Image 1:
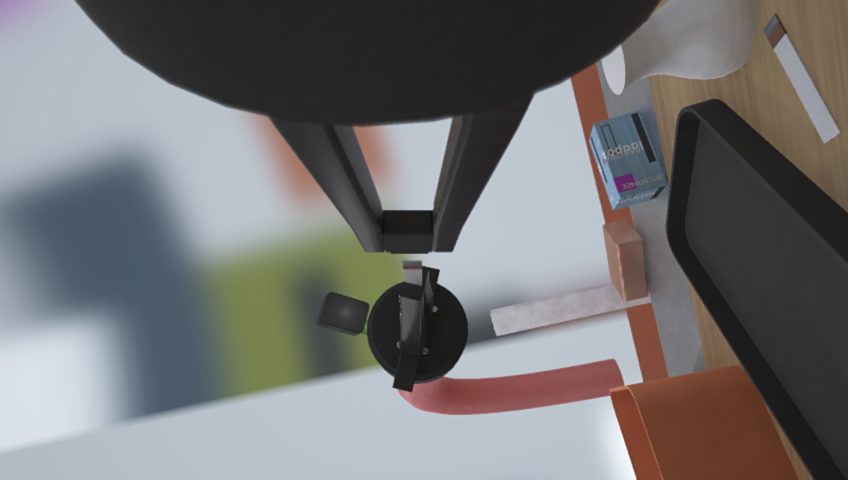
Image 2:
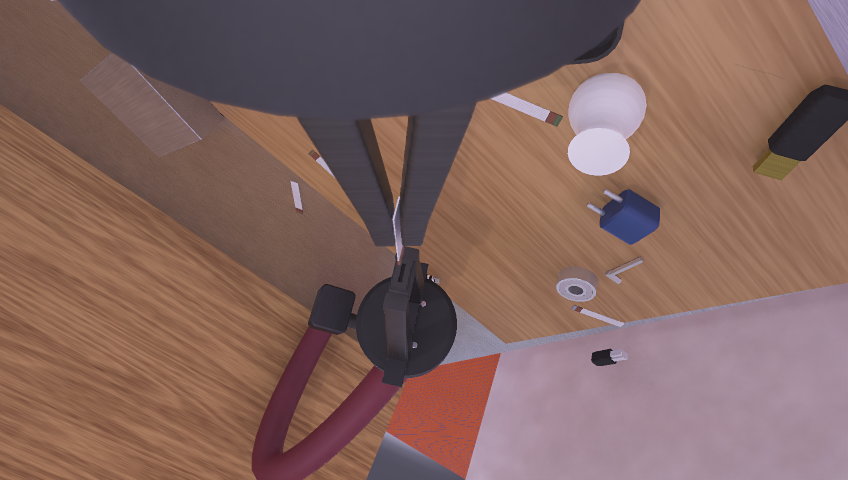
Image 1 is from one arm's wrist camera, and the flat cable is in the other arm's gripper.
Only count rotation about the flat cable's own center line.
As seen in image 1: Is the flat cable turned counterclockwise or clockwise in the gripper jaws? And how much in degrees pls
counterclockwise, 13 degrees
